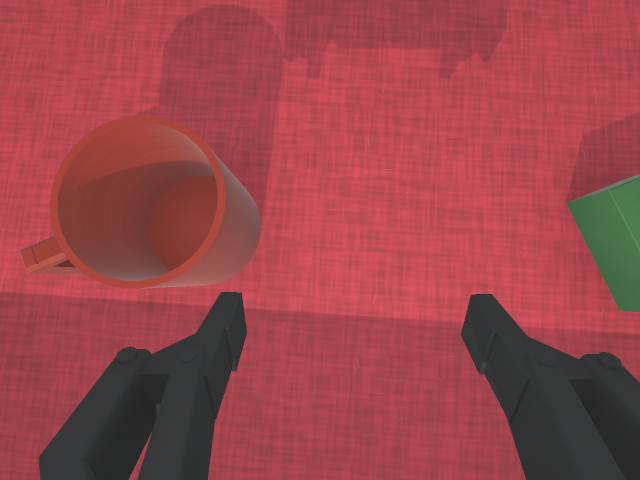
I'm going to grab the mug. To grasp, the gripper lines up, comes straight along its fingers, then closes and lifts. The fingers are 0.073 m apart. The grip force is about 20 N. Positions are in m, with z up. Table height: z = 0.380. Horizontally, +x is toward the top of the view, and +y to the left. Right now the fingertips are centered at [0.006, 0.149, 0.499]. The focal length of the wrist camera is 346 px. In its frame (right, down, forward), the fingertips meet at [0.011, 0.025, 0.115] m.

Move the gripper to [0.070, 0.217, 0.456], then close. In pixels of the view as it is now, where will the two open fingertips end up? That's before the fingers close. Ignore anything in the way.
[128, 168] and [280, 169]

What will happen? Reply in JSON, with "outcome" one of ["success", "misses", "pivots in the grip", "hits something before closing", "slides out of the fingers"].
{"outcome": "success"}

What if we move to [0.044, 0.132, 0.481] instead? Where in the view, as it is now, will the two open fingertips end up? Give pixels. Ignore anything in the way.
[301, 211] and [487, 212]

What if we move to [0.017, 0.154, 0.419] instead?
[269, 280] and [399, 281]

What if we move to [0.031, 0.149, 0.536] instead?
[211, 221] and [524, 223]

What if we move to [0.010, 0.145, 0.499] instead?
[258, 301] and [478, 303]
